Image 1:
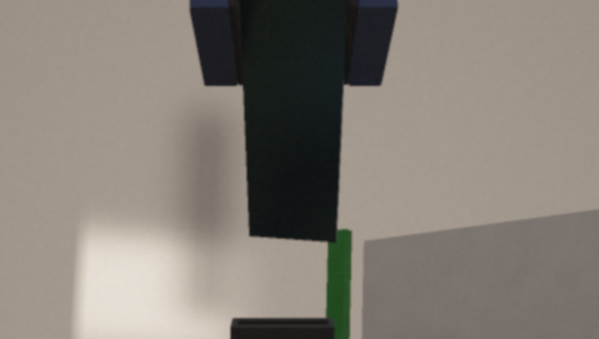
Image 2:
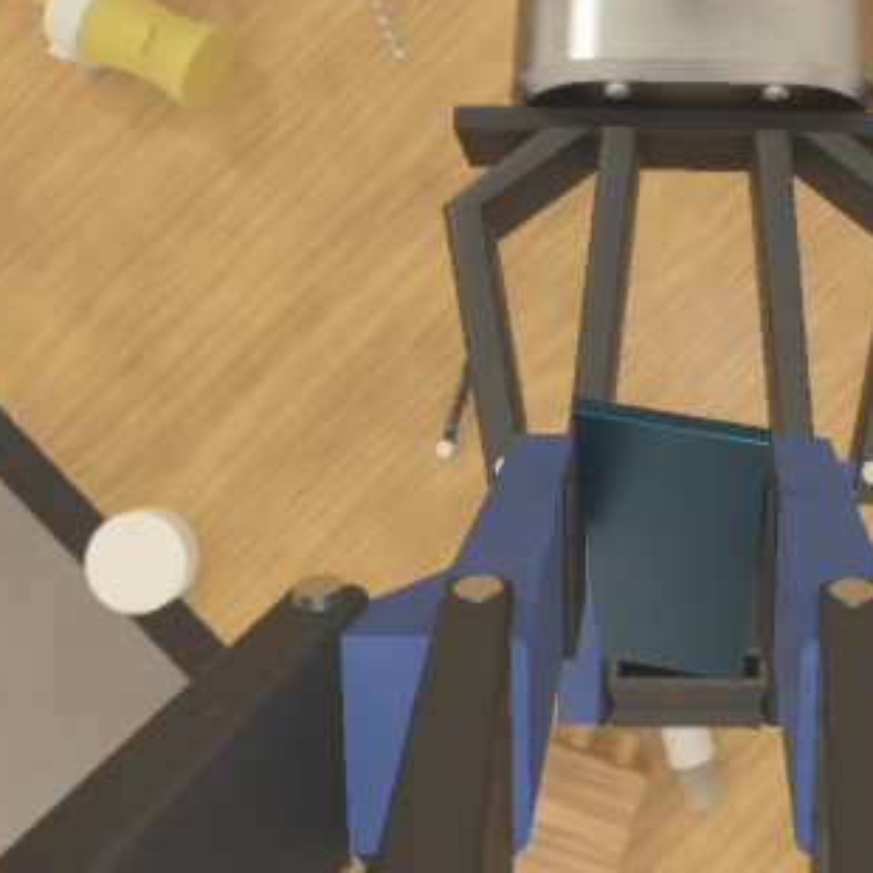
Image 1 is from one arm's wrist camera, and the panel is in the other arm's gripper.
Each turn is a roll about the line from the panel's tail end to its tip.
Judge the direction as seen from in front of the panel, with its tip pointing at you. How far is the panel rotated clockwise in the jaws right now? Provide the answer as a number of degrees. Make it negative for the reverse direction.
-10
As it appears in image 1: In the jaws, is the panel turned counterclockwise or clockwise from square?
clockwise
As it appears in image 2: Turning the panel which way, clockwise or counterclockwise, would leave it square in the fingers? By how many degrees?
counterclockwise, 10 degrees
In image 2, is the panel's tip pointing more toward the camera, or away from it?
away
